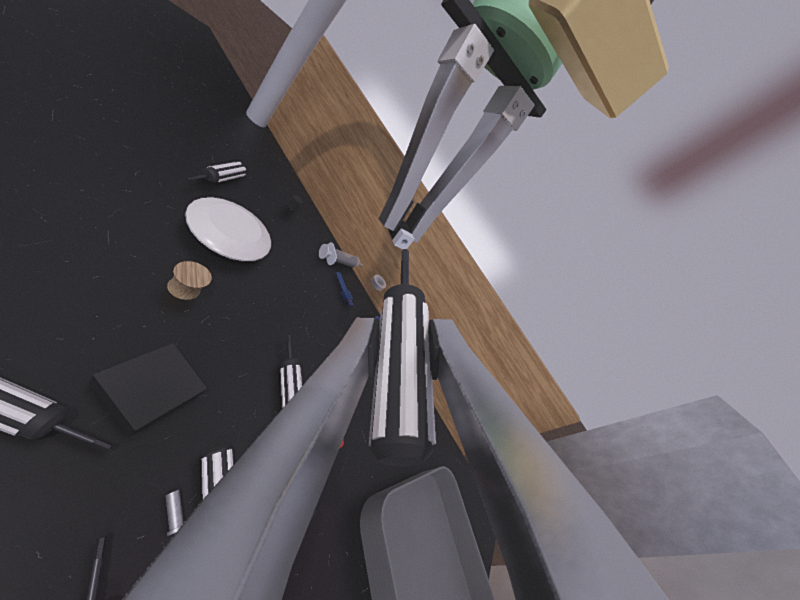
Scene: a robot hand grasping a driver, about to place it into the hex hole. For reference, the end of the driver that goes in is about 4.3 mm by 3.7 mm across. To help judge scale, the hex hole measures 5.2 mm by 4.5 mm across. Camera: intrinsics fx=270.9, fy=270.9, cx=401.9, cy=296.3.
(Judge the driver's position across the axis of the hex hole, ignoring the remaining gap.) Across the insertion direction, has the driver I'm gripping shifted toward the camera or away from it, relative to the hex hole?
It has shifted toward the camera.

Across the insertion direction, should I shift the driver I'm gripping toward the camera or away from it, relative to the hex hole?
I should shift it away from the camera.

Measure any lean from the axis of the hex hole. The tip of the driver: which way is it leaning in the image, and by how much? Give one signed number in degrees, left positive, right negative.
-15°

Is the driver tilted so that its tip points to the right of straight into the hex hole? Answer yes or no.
yes

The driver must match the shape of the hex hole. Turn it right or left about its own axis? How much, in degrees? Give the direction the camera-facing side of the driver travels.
Hard to tell from this view: probably between 5 degrees left and 42 degrees right. I'd look again from closer, or from another side.

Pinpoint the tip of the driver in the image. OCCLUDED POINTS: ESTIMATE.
[405, 251]

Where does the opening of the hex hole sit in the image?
[404, 242]

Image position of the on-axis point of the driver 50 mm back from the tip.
[403, 320]

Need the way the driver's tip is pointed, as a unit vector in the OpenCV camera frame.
[0.02, -0.75, 0.67]

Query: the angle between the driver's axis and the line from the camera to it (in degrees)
39 degrees

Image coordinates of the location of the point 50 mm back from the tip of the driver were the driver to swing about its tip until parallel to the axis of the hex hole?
[433, 316]

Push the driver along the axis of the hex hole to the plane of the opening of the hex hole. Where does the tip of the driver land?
[393, 223]
